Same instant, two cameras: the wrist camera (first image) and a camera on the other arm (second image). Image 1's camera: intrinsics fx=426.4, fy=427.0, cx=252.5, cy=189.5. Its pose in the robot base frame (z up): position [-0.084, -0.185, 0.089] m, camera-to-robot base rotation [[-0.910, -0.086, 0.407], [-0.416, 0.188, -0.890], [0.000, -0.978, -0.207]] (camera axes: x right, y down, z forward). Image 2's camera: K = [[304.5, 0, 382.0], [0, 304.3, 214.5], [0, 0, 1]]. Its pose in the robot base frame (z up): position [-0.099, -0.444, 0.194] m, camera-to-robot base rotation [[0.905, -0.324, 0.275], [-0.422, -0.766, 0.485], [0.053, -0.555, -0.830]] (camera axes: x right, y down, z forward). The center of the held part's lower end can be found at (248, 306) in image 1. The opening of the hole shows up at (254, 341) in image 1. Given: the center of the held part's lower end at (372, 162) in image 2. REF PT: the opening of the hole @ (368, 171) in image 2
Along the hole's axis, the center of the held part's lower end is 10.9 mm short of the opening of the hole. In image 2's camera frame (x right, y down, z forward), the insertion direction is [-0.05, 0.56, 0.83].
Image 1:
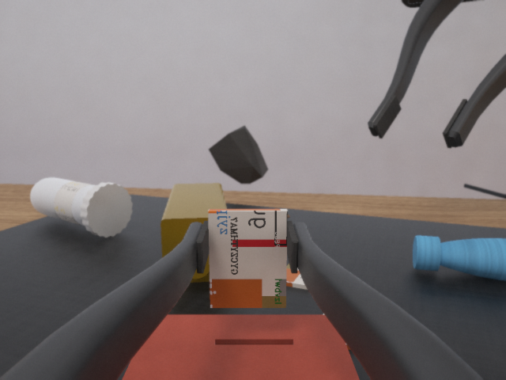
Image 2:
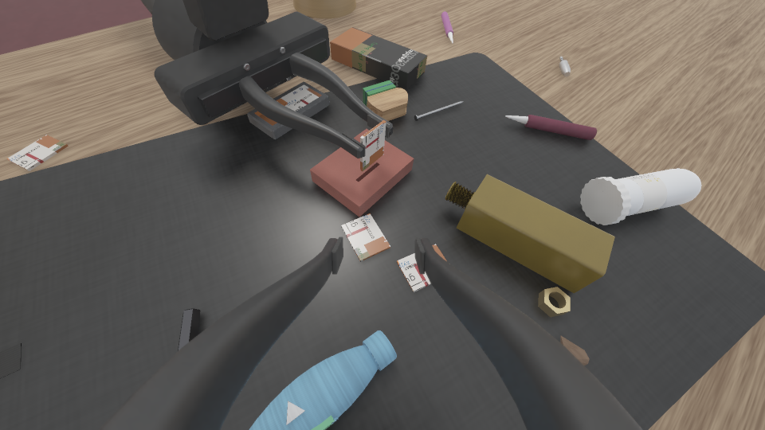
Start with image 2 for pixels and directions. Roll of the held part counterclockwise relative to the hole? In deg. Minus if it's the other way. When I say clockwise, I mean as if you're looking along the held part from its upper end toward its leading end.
0
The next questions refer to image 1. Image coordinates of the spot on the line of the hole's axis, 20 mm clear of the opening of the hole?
(254, 283)
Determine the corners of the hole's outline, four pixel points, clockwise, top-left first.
(215, 339), (293, 339), (294, 344), (214, 344)
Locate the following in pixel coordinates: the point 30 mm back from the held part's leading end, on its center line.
(247, 216)
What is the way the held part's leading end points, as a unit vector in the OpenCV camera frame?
[0.00, 0.98, 0.21]
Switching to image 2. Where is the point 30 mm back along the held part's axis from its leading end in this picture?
(373, 131)
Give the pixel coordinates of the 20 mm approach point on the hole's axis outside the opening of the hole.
(368, 153)
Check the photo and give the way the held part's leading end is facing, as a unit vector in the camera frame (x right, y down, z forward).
[-0.05, 0.56, 0.83]
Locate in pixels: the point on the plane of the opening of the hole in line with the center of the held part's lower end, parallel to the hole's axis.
(371, 172)
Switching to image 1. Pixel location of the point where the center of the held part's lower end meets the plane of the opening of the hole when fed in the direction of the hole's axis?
(248, 337)
